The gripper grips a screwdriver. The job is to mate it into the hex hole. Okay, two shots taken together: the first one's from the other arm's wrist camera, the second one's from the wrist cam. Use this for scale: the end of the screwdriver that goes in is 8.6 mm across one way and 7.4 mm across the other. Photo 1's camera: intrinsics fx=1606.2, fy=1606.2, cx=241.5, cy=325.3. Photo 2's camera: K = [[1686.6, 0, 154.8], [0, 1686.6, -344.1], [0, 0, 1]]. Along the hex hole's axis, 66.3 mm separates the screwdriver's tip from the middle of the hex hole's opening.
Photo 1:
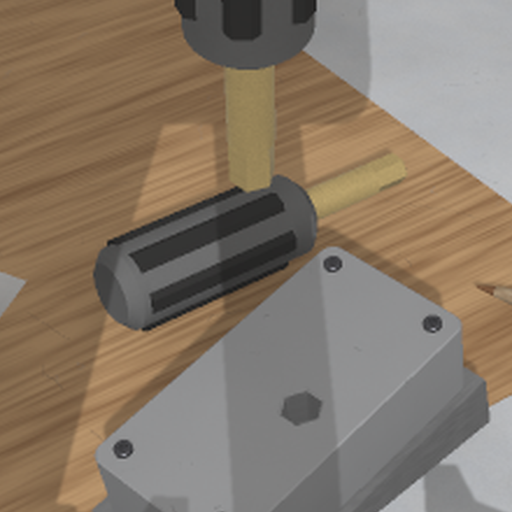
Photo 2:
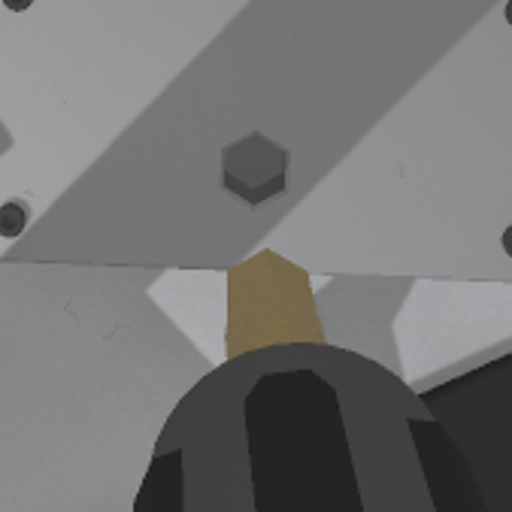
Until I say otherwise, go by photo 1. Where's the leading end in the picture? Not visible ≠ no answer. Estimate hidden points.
(252, 177)
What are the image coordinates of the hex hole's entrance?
(301, 406)
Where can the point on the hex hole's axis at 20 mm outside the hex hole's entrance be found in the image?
(291, 346)
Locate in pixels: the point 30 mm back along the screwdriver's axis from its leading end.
(249, 52)
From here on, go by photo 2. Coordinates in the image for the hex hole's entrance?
(255, 170)
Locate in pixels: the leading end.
(266, 292)
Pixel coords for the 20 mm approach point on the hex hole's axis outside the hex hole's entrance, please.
(258, 206)
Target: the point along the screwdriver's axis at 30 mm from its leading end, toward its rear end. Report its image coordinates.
(293, 451)
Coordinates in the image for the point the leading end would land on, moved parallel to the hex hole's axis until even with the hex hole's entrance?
(254, 147)
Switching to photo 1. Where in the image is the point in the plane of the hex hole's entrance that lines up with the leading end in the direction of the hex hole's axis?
(290, 400)
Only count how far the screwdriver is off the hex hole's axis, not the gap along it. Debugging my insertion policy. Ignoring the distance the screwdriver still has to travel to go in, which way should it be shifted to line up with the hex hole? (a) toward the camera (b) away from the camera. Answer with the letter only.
a
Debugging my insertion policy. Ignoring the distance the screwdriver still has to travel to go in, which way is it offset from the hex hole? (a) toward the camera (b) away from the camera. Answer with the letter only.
b
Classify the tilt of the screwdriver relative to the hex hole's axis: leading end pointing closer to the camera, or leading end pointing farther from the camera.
Farther
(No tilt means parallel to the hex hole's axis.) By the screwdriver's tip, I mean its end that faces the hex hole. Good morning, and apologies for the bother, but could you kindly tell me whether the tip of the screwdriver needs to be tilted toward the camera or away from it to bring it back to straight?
Toward
